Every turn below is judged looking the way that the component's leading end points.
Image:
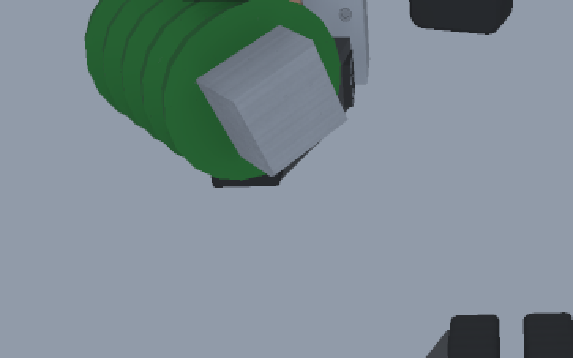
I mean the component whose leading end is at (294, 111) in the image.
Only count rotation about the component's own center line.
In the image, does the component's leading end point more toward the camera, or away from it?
Toward

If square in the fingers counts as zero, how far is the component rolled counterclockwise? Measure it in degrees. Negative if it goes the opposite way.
-19.4

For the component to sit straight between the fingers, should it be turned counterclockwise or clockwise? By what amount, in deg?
19.4° counterclockwise
